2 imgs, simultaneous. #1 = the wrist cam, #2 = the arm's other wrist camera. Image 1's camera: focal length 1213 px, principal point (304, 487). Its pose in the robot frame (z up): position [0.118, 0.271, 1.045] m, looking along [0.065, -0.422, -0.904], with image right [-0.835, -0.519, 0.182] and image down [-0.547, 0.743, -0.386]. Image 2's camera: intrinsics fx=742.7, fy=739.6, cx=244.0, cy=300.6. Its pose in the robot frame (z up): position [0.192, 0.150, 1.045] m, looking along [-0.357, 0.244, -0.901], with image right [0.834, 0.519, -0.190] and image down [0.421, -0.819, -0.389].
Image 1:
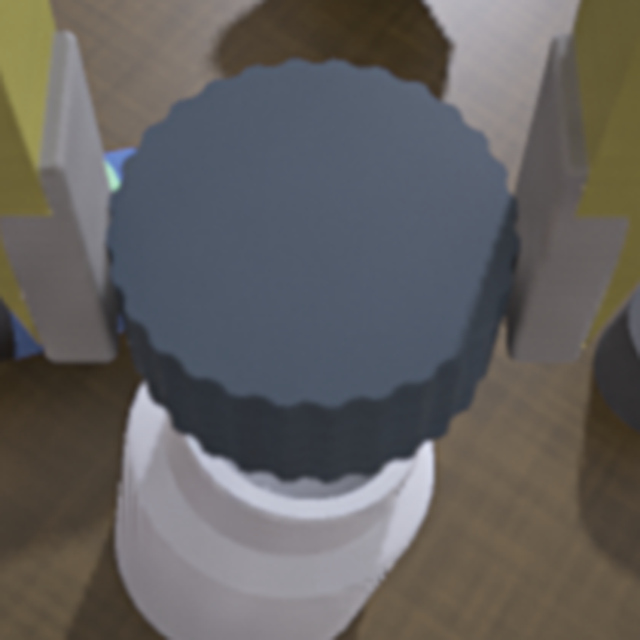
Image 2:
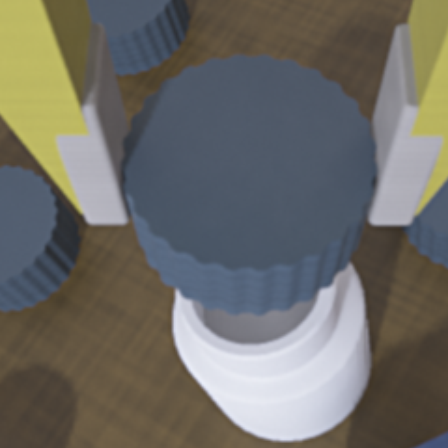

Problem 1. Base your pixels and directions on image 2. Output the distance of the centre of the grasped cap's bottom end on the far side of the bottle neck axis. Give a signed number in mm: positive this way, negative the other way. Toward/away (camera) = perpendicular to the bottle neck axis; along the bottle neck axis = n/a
1.1
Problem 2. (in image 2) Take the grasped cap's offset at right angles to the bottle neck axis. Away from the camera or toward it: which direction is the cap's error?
Away from the camera.
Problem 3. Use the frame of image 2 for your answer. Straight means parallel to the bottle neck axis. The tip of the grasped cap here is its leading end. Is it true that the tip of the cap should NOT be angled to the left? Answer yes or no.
yes
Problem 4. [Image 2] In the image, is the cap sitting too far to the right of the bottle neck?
Yes
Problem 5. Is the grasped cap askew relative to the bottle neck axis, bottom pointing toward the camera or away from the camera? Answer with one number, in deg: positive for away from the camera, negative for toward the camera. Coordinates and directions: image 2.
3.7
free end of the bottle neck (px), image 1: (303, 401)
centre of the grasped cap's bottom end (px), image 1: (312, 316)
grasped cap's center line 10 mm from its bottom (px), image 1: (312, 267)
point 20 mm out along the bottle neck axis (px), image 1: (333, 326)
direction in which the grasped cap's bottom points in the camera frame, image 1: [0.00, 0.39, 0.92]
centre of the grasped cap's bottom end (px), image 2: (249, 211)
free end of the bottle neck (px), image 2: (254, 282)
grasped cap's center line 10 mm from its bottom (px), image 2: (249, 182)
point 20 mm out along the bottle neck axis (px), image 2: (235, 239)
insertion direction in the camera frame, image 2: [0.19, 0.39, 0.90]
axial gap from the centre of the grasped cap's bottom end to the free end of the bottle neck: 25.7 mm
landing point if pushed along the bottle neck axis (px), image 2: (271, 270)
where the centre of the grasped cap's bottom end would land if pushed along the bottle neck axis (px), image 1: (276, 415)
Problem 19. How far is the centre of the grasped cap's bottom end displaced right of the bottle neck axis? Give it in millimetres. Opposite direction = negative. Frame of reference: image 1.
-2.7
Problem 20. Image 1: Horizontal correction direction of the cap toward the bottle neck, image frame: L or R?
R
